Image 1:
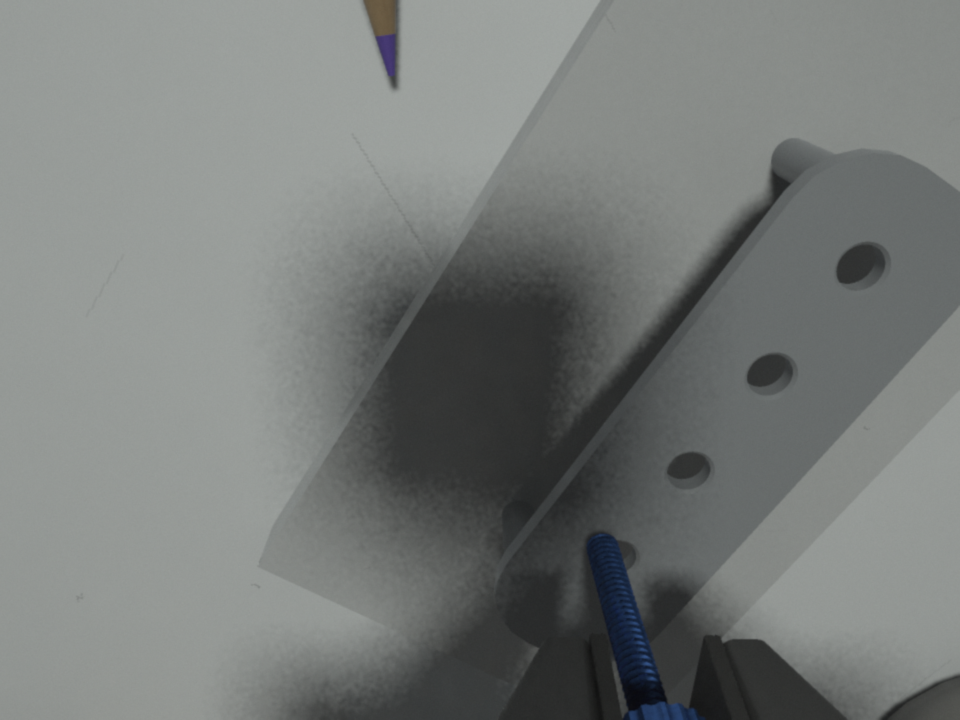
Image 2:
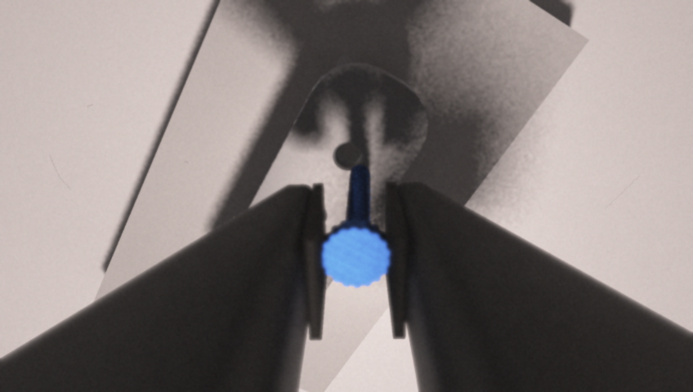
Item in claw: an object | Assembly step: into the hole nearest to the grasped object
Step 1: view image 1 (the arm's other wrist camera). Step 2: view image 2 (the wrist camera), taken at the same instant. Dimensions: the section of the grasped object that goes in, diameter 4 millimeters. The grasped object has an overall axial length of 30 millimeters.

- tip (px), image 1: x=601, y=545
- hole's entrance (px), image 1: x=616, y=559
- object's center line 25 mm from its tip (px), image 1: x=650, y=716
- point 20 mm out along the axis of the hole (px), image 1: x=648, y=684
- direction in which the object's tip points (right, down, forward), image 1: [-0.05, -0.44, 0.90]
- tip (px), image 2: x=360, y=173
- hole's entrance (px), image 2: x=348, y=156
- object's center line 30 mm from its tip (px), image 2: x=355, y=257
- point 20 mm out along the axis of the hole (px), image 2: x=347, y=205
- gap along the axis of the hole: 0.001 m
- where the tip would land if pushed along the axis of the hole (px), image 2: x=360, y=170
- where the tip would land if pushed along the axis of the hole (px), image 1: x=600, y=539

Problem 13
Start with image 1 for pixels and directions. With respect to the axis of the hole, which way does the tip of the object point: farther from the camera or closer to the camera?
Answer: closer

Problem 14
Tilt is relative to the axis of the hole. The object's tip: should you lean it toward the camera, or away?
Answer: away

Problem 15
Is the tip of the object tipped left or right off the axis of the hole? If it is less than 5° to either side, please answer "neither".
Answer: neither

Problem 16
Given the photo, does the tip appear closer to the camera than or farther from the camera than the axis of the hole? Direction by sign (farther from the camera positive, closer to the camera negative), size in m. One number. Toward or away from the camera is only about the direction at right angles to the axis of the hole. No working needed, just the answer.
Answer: -0.004

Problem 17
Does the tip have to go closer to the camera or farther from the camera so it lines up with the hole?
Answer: farther

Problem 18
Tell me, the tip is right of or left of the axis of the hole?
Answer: left

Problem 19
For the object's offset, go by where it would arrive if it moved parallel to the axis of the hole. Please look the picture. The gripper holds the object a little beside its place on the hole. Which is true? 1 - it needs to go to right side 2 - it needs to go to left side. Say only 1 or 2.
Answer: 1
